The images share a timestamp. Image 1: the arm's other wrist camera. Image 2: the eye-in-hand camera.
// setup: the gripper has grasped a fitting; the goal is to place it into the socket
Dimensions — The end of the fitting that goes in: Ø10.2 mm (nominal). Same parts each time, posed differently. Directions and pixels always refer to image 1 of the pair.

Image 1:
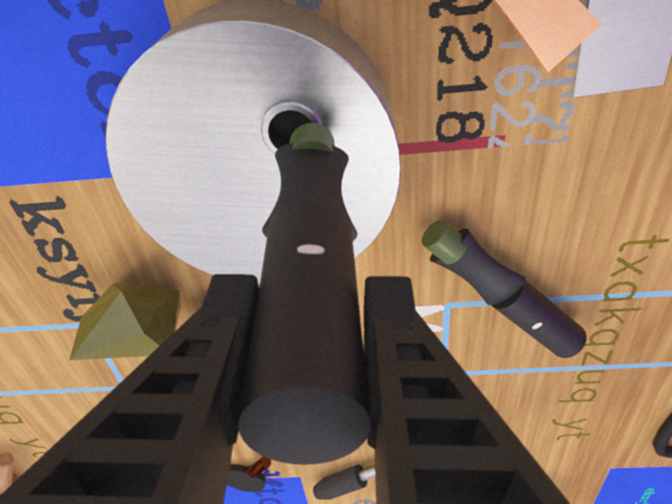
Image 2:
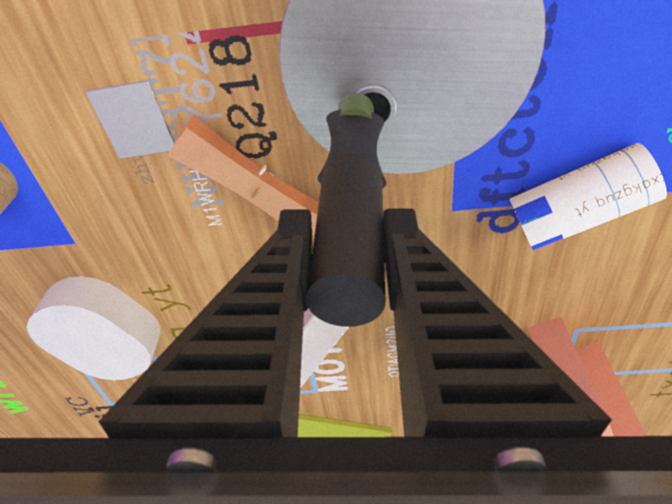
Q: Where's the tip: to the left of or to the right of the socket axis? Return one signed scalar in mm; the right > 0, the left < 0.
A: 5.1
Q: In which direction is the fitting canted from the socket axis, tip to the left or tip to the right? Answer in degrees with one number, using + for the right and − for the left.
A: -2
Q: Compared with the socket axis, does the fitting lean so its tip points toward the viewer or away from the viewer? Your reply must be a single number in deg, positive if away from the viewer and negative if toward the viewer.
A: 2

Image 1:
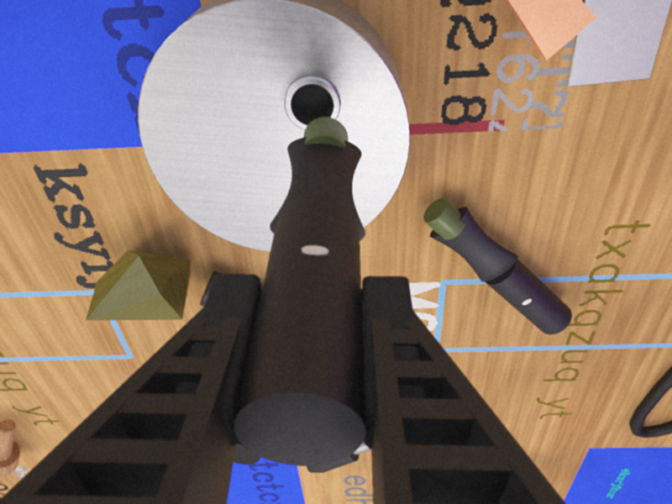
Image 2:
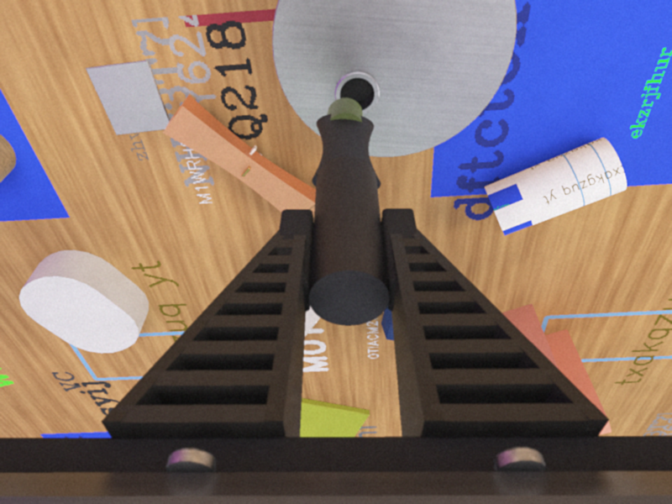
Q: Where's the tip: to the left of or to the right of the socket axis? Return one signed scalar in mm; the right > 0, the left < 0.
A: 4.1
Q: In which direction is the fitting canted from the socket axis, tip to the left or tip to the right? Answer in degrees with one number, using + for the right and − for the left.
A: 0
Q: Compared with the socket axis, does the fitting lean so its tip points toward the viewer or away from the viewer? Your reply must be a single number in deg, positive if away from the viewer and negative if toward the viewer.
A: 0

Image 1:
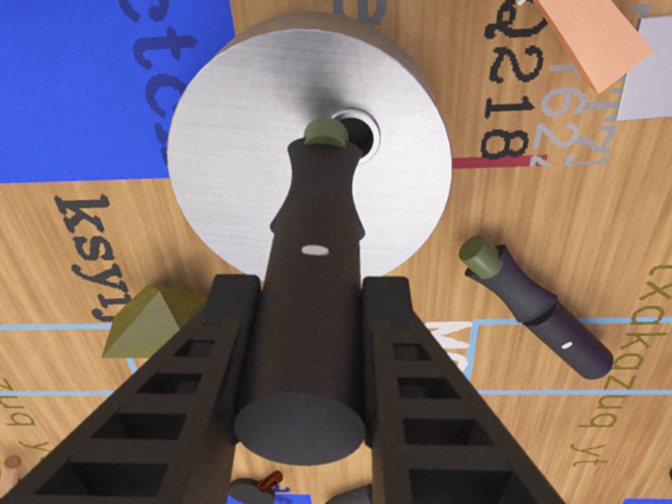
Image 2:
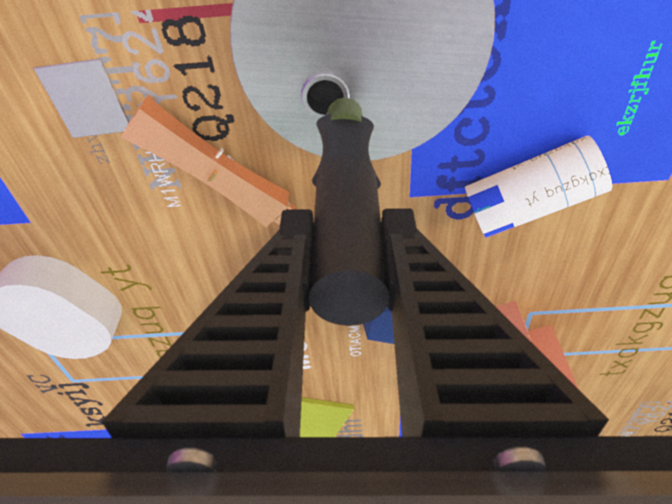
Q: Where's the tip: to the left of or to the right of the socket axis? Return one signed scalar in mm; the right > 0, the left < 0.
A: -5.8
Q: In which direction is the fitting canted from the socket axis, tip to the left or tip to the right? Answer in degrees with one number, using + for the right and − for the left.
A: -1
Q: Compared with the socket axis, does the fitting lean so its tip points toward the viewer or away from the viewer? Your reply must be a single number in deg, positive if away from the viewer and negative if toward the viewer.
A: -3
